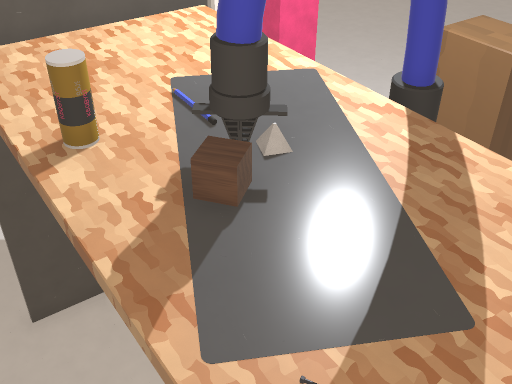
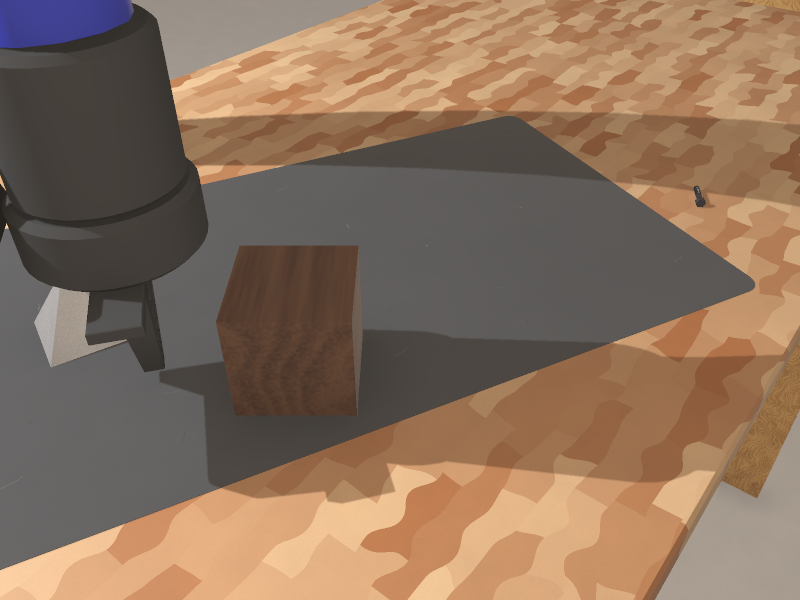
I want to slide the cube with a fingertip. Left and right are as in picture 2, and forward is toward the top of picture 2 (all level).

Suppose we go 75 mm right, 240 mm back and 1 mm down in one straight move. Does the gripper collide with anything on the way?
Yes
